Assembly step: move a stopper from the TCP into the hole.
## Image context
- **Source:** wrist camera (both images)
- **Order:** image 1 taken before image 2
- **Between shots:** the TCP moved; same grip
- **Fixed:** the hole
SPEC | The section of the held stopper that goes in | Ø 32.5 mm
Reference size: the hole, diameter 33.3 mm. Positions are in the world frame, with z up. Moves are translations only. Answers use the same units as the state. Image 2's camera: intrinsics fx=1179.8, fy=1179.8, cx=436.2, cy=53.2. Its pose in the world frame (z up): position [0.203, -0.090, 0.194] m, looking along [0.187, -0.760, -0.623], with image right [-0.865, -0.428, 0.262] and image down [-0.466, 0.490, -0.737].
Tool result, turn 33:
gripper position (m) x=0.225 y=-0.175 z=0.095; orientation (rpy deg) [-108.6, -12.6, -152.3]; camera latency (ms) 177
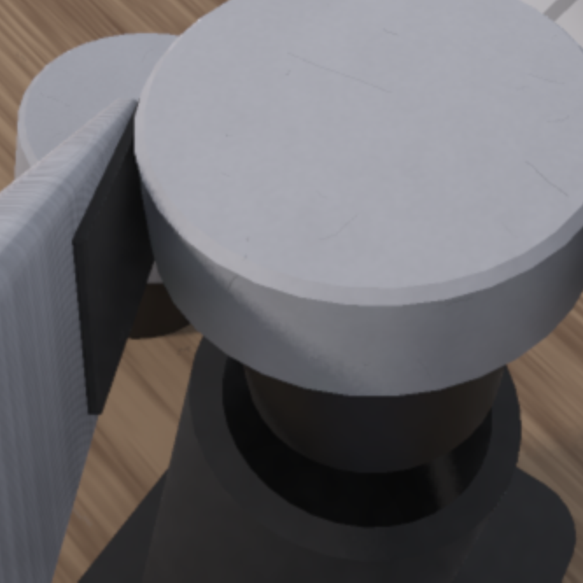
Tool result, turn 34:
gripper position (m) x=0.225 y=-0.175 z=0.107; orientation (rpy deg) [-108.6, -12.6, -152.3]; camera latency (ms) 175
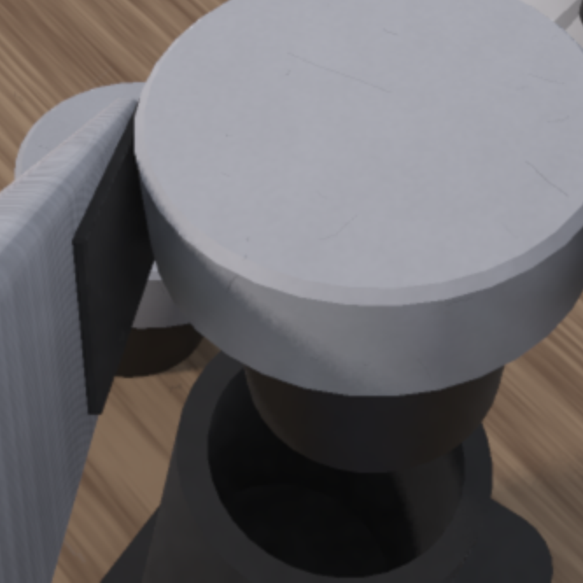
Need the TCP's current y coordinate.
-0.175
